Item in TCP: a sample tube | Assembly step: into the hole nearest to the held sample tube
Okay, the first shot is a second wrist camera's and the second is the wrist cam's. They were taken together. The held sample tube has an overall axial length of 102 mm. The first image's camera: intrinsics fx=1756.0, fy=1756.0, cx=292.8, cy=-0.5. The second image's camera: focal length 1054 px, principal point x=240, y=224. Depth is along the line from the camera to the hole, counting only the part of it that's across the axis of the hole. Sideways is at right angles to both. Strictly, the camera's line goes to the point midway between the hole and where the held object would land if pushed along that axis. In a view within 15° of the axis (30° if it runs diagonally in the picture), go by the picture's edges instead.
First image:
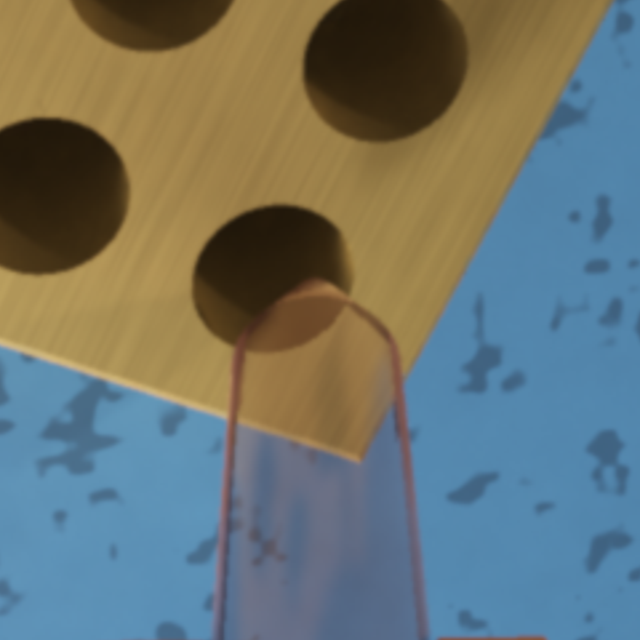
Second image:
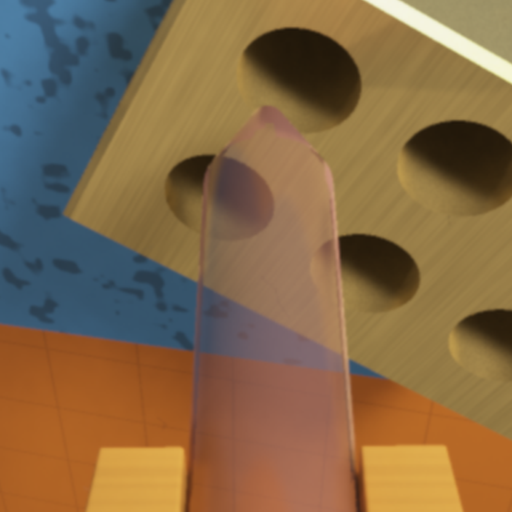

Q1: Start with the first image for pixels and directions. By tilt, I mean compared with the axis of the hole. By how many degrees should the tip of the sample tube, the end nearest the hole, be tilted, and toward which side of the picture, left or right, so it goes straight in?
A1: 10.9° to the left

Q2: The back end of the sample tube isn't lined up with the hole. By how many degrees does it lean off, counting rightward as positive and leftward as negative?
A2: -10.9°

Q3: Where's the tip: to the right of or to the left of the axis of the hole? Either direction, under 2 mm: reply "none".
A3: right

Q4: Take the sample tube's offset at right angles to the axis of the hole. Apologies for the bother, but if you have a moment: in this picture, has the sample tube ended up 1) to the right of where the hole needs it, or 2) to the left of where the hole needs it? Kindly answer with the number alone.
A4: 1

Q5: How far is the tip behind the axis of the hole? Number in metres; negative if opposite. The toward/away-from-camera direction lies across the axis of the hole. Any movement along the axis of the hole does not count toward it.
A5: -0.0004

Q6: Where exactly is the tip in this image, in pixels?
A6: x=315, y=296

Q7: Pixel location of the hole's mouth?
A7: x=273, y=279

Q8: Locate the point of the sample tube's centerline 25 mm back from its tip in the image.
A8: x=316, y=401

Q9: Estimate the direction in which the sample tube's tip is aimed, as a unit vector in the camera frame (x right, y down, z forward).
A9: [0.00, -0.33, 0.94]

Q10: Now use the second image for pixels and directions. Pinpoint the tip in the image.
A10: x=267, y=117

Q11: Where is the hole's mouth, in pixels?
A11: x=298, y=82

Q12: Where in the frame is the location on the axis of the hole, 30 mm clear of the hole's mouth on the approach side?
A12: x=265, y=191

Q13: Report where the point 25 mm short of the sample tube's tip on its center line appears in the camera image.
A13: x=268, y=215

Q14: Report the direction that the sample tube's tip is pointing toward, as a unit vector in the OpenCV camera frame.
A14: [0.01, -0.68, 0.74]

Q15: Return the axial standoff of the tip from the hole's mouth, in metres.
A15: 0.0088

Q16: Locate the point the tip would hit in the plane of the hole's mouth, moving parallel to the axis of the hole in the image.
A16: x=276, y=88

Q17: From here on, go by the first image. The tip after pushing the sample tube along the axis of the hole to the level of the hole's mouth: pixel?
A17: x=301, y=265

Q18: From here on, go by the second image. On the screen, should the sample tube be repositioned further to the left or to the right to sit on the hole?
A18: It should be repositioned further to the right.

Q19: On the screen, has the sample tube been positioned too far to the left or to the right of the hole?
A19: It has been positioned too far to the left.
